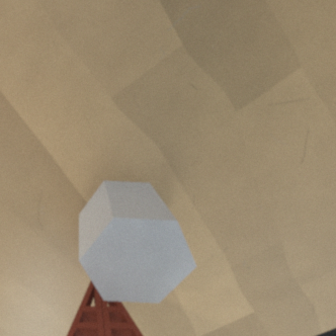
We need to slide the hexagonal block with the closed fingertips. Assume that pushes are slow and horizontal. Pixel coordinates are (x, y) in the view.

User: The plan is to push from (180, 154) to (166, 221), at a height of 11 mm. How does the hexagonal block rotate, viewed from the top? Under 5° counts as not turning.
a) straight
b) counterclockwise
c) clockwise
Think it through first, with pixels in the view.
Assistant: In the view, it goes mostly down.
The center of mass is at (128, 236). Projected to the push's height, it's at (125, 227).
The push's line passes right of the center of mass.
Pushing down, right of the center of mass, turns it clockwise.
Answer: c
